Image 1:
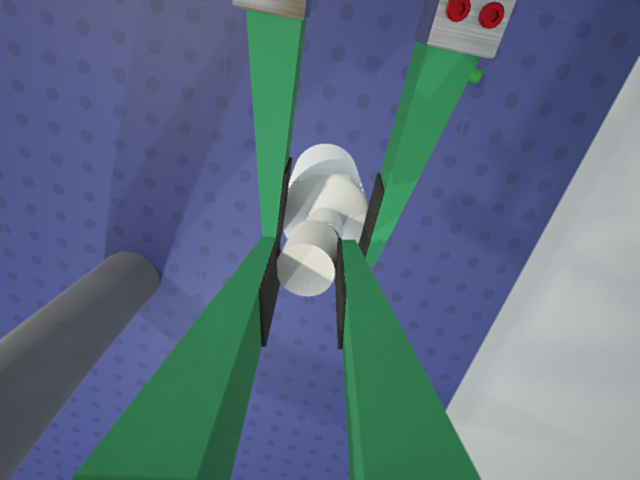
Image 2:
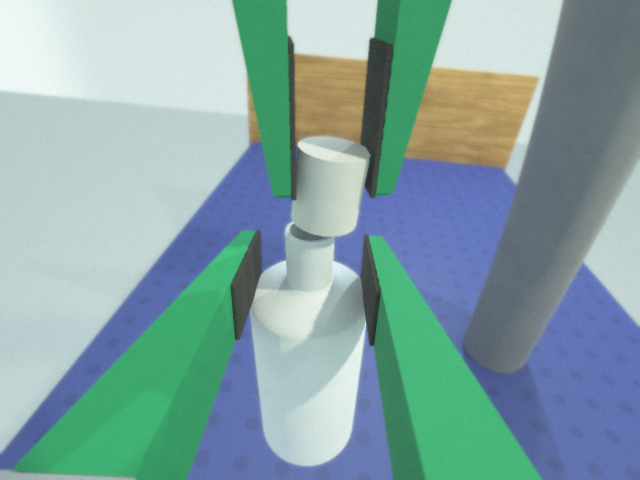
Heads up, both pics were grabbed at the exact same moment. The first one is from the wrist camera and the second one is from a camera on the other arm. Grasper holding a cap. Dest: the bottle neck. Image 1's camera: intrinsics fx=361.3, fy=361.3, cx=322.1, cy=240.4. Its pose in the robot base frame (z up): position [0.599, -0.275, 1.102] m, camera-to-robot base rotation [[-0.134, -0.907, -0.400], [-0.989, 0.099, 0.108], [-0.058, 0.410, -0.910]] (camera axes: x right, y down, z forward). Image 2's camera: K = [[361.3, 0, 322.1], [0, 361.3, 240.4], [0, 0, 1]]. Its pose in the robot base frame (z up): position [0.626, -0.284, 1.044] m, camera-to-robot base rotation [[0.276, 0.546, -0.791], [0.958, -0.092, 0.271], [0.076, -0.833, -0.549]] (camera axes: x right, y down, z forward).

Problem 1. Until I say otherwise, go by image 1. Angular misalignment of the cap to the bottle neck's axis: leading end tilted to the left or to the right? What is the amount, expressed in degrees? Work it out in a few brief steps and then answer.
Leading end at (313, 243)
10 mm back along its center line: (309, 257)
If it were straight, that would be at (312, 258)
The difference has a component of 3.6 px to the left
At about 3.5 px/mm, that's 3.6 / 3.5 = 1.0 mm
Its tail end leans asin(1.0 / 10) = 6° that way, so its leading end points to the right
So: 6° right
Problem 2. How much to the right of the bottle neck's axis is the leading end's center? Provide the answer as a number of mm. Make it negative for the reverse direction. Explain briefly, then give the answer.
Leading end at (313, 243), bottle neck at (324, 241)
Gap along the axis ≈ 3.0 mm
Pushed straight on, it lands at (314, 239)
Its miss has a component of 10.2 px to the left
Scale that way ≈ 3.14 px/mm
Offset = 10.2 / 3.14 = 3.2 mm
So: -3.2
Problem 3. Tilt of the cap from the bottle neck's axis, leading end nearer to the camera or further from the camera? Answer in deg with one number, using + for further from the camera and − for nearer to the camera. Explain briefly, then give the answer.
Leading end at (313, 243)
10 mm back along its center line: (309, 257)
If it were straight, that would be at (312, 258)
The difference has a component of 0.2 px nearer to the camera
At about 3.12 px/mm, that's 0.2 / 3.12 = 0.1 mm
Its tail end leans asin(0.1 / 10) = 1° that way, so its leading end points further from the camera
So: 1
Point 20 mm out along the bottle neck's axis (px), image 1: (323, 272)
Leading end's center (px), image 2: (323, 219)
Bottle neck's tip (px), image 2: (310, 229)
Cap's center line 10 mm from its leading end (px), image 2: (329, 181)
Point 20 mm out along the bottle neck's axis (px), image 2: (310, 150)
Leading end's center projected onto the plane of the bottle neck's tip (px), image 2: (323, 230)
